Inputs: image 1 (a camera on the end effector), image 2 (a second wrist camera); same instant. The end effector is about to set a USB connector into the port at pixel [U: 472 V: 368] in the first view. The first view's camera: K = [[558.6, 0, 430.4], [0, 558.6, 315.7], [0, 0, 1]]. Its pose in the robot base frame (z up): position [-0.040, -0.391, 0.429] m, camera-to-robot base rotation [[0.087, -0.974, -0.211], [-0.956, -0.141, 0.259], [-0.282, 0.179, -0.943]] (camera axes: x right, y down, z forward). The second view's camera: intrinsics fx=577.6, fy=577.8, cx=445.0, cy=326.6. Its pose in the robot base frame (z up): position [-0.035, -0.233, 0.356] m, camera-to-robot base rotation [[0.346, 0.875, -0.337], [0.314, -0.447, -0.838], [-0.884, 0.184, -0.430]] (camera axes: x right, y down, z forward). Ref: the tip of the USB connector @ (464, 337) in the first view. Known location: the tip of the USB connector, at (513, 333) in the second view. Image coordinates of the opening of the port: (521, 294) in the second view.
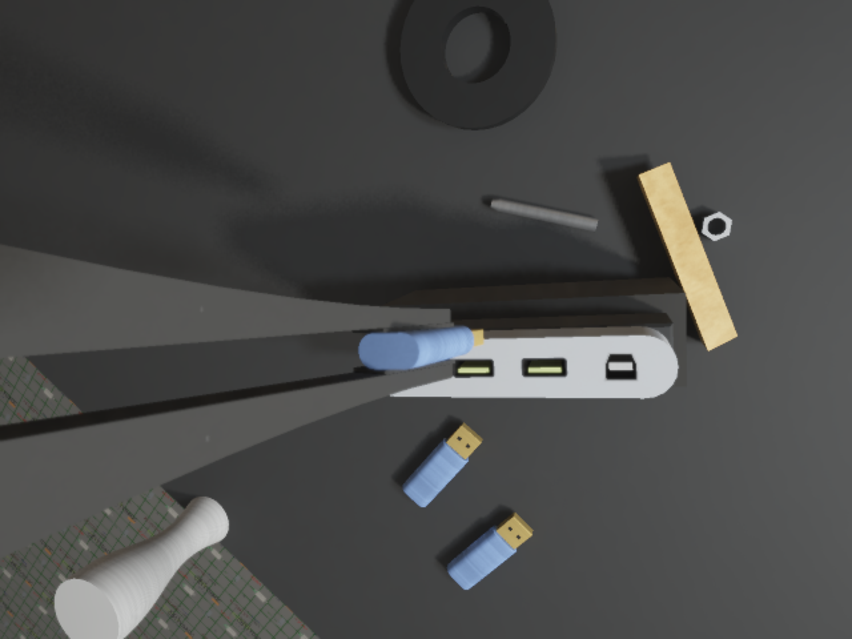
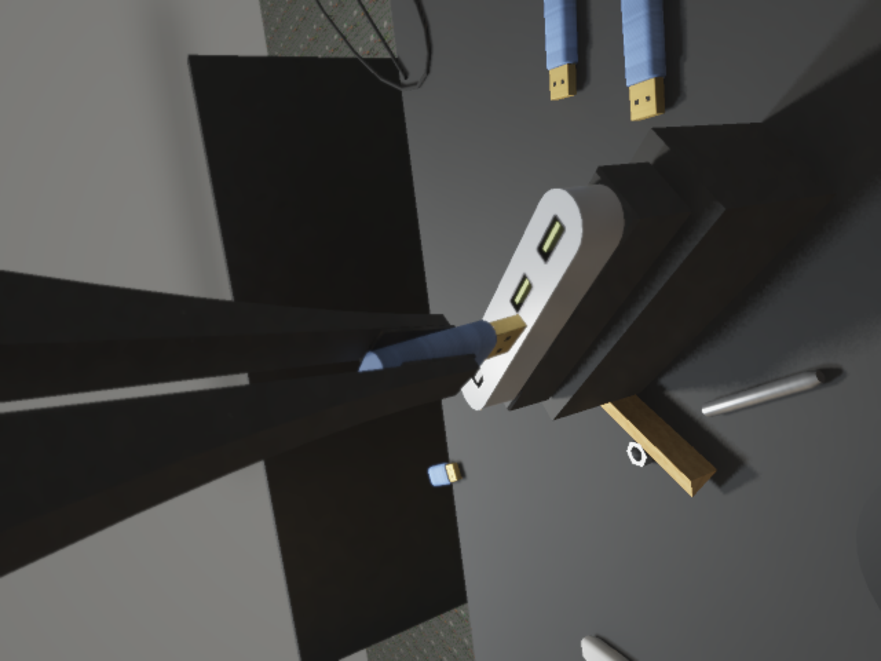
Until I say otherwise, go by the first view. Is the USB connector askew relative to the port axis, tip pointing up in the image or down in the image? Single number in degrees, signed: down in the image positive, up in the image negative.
8
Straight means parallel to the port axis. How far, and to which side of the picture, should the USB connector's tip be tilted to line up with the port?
9° to the left
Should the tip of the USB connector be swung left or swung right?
It should be swung left.
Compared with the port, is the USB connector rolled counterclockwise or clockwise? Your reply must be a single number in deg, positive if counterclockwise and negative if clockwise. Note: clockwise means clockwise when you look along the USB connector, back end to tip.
0
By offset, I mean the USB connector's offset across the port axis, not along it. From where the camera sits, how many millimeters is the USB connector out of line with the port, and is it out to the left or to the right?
1 mm, to the left
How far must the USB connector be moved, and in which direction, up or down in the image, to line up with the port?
12 mm down
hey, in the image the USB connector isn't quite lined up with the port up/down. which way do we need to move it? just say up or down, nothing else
down
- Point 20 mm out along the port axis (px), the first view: (457, 387)
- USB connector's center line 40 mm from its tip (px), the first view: (400, 349)
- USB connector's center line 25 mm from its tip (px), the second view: (441, 356)
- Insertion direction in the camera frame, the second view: [0.88, -0.18, 0.43]
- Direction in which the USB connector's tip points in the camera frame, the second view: [0.77, -0.22, 0.60]
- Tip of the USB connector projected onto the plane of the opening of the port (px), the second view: (540, 327)
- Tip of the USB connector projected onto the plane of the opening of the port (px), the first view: (470, 330)
